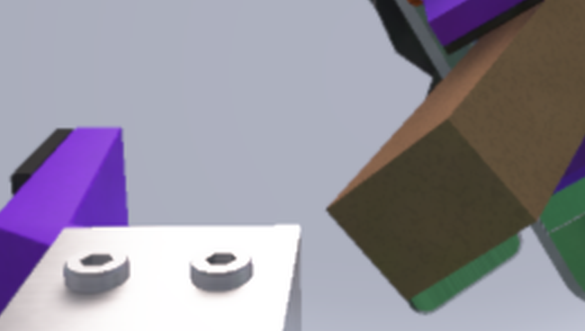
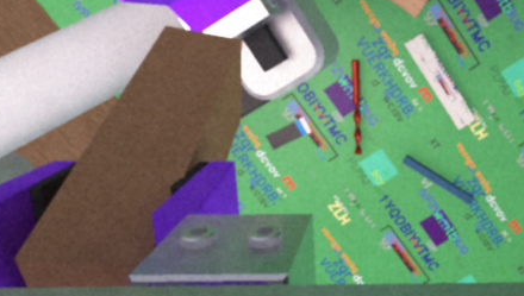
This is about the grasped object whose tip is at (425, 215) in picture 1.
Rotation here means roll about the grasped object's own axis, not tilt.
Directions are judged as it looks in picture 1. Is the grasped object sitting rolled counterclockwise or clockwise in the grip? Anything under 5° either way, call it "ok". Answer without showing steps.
Counterclockwise
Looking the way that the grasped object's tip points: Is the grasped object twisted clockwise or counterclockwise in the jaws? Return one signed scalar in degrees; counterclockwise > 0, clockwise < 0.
-12
